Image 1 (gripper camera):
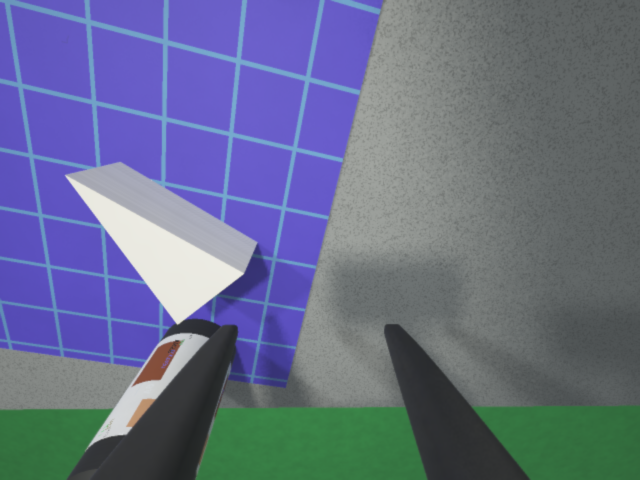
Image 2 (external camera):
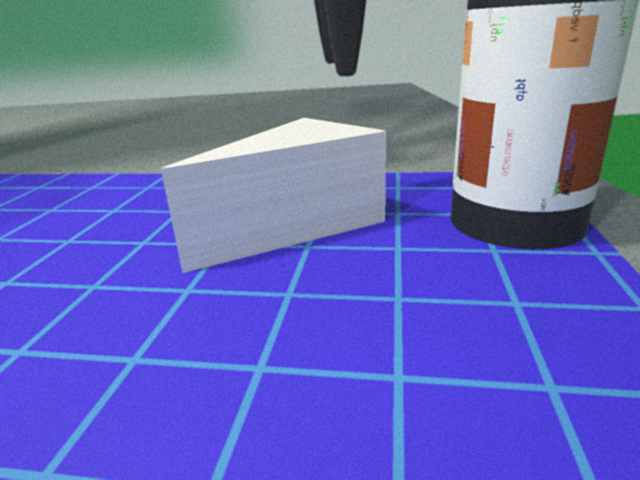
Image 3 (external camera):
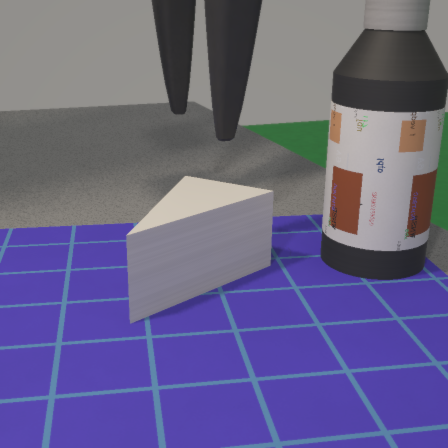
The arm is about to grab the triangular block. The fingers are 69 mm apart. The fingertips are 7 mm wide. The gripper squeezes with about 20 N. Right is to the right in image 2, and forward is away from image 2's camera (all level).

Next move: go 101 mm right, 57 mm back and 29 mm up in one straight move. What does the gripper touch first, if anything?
The bottle
